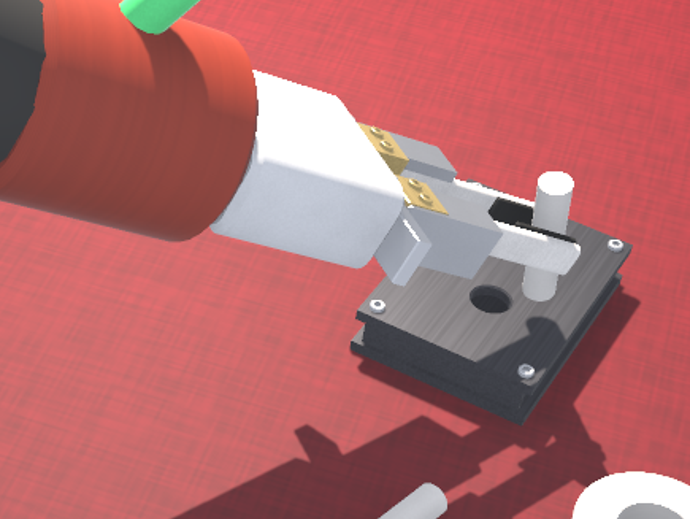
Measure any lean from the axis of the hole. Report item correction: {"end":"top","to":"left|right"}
{"end":"top","to":"right"}
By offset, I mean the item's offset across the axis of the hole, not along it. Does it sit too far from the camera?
No.
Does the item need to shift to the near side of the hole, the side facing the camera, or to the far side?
far
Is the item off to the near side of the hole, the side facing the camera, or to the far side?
near
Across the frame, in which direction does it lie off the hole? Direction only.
right
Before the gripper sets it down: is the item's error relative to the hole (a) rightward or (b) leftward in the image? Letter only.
a
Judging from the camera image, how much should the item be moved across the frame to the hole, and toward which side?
15.9 mm toward the left
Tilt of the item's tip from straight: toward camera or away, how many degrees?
Away, 8°
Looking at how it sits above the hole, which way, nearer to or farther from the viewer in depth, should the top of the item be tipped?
Away from the viewer
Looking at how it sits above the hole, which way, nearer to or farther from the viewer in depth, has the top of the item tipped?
Toward the viewer
